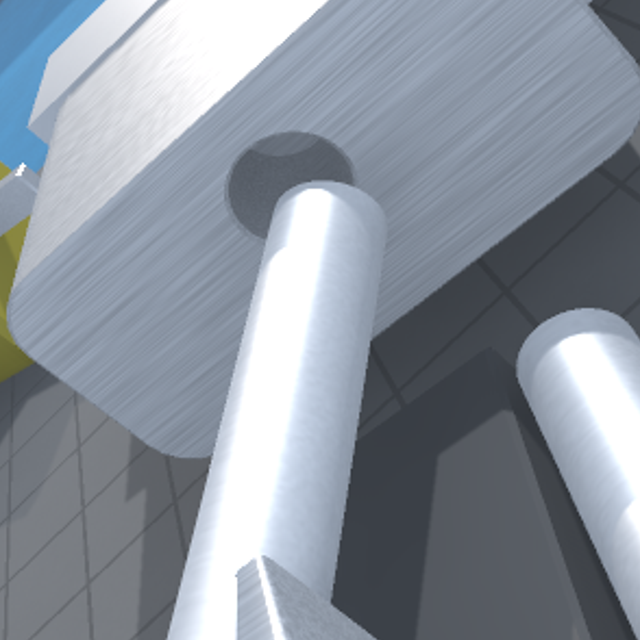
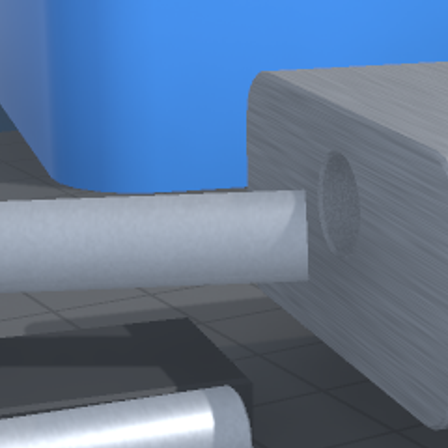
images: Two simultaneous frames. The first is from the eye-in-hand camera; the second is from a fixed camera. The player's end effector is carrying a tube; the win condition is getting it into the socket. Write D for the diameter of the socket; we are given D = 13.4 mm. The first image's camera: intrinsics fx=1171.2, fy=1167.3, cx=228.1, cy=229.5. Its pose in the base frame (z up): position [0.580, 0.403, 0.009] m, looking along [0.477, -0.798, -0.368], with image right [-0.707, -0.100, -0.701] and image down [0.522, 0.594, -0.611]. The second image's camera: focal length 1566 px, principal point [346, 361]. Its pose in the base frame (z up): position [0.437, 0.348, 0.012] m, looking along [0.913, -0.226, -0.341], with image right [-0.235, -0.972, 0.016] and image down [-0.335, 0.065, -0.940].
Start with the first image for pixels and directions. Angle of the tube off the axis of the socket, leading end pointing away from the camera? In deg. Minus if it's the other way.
-14

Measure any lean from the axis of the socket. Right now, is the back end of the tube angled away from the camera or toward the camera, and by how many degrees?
Away from the camera, 14 degrees

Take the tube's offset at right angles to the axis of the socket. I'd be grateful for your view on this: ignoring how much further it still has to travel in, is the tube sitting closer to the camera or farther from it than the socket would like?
farther

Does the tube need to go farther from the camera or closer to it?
Closer to the camera, by 1 mm.

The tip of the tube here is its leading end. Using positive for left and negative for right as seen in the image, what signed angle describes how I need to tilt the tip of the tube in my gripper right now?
15°

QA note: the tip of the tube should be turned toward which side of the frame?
Left

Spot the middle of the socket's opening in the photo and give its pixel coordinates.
[291, 192]

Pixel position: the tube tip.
[330, 222]

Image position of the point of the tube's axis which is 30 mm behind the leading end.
[280, 468]

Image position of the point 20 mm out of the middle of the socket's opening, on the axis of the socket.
[305, 295]

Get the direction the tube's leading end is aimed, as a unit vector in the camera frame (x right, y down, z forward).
[0.20, -0.71, 0.68]

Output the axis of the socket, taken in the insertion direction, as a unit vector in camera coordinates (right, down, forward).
[-0.02, -0.50, 0.87]

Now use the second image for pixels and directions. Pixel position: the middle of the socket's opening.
[338, 205]

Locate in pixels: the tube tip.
[306, 235]

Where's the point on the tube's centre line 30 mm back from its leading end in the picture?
[74, 244]

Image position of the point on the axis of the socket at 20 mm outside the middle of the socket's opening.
[192, 218]

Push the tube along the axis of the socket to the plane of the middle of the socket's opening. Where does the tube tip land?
[343, 231]

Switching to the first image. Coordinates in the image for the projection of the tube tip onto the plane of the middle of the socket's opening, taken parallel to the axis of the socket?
[325, 198]

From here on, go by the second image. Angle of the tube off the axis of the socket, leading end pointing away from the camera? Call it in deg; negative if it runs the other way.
-20

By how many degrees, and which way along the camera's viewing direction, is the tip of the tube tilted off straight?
20° toward the camera

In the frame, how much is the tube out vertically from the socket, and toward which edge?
4 mm, toward the bottom edge

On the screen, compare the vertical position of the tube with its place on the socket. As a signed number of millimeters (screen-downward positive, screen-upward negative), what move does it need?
-4 mm
